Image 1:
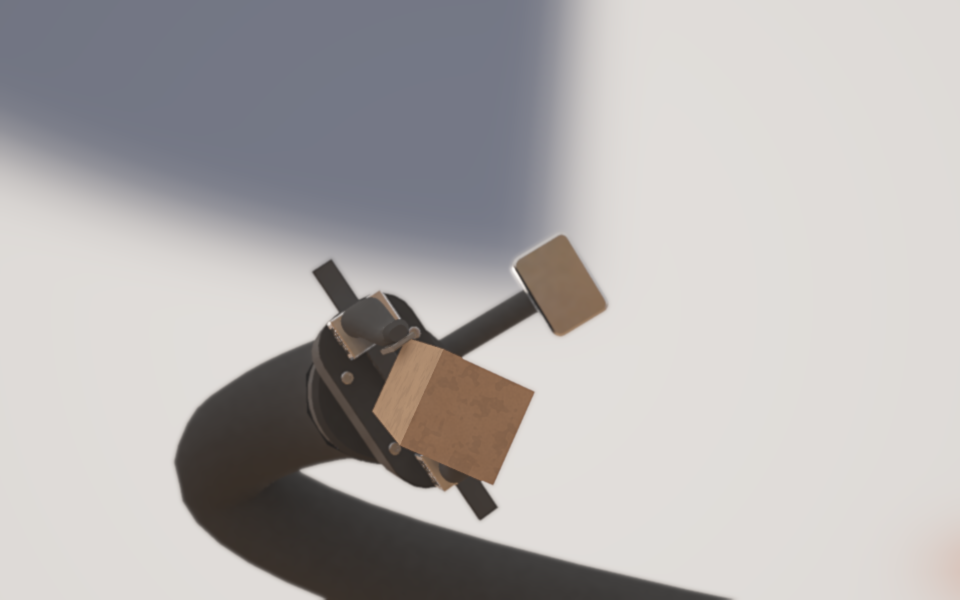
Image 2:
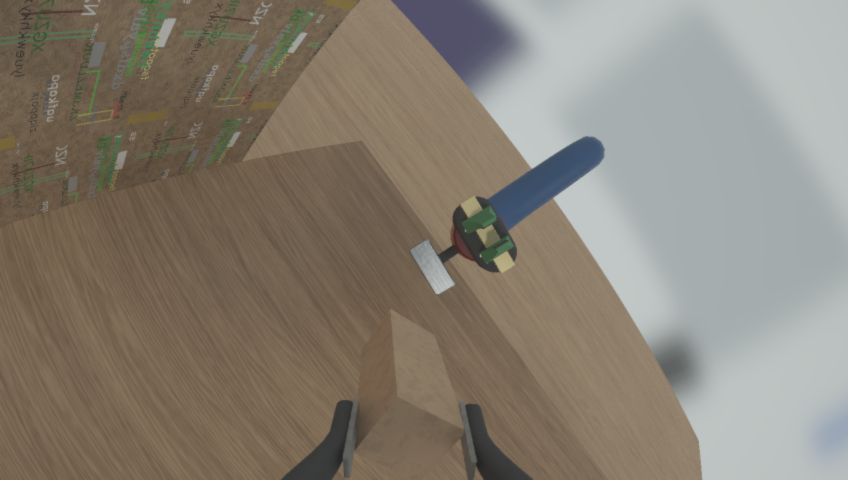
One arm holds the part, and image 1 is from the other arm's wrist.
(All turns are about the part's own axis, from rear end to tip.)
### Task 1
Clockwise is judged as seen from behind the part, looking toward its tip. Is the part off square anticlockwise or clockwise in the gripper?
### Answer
Clockwise
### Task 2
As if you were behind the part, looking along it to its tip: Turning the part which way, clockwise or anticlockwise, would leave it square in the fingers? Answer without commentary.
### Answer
Anticlockwise
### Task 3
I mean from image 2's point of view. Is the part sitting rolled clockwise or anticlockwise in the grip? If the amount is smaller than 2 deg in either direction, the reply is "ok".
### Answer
Clockwise
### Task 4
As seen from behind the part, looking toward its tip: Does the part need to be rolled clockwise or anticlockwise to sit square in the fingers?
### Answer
Anticlockwise
